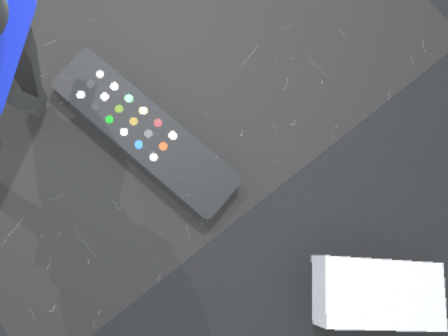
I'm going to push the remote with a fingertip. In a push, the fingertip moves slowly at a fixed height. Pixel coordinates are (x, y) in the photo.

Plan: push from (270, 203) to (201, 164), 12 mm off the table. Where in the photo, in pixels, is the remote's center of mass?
(144, 133)

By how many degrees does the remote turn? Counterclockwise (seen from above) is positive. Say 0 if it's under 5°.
0
